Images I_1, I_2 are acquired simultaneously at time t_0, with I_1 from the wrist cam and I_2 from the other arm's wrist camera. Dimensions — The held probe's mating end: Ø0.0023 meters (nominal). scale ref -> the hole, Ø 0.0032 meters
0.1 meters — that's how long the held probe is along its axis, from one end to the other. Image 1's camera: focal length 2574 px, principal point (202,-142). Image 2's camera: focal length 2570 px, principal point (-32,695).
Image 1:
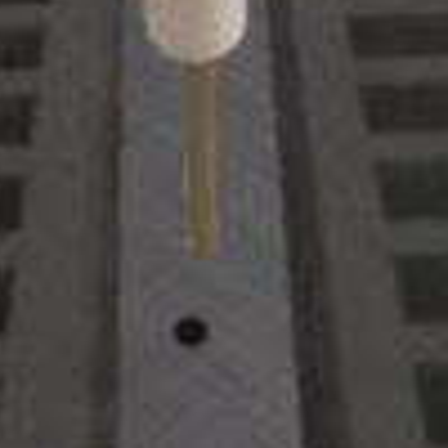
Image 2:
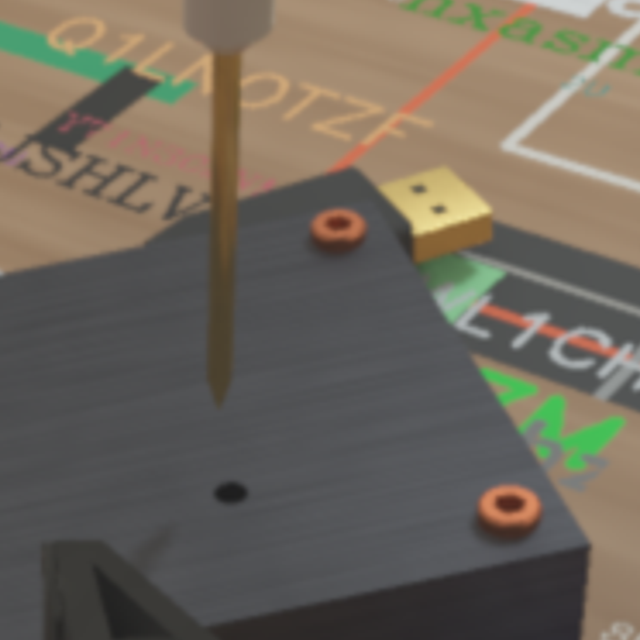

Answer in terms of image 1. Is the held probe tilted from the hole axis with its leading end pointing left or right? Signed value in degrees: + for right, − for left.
1
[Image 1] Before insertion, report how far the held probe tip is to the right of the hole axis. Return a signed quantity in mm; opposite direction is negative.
1.1
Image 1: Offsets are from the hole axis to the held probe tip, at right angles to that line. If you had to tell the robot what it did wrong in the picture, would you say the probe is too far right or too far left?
I'd say it's too far right.
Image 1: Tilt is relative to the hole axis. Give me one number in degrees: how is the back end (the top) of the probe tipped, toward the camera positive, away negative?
+4°
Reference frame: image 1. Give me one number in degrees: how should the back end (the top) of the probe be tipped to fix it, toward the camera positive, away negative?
-4°
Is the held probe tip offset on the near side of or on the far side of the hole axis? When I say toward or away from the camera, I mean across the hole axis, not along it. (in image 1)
far side
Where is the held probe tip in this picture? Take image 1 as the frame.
(203,264)
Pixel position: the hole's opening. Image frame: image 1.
(190,331)
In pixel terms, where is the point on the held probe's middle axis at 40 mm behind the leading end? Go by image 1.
(195,14)
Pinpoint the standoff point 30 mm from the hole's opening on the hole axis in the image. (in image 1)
(191,143)
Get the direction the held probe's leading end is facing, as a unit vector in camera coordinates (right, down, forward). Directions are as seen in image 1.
[0.02, 0.59, 0.81]
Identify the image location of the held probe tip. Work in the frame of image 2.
(218,408)
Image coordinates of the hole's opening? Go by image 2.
(231,493)
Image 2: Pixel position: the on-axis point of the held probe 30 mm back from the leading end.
(225,122)
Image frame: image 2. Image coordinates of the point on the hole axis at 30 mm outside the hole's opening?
(224,211)
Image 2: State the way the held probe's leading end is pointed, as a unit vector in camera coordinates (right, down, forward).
[0.05, 0.69, 0.72]
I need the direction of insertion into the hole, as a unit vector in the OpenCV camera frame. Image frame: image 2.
[0.09, 0.73, 0.68]
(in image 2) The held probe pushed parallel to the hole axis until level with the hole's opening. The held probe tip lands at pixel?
(220,479)
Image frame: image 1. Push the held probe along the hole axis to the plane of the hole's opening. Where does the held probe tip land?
(203,312)
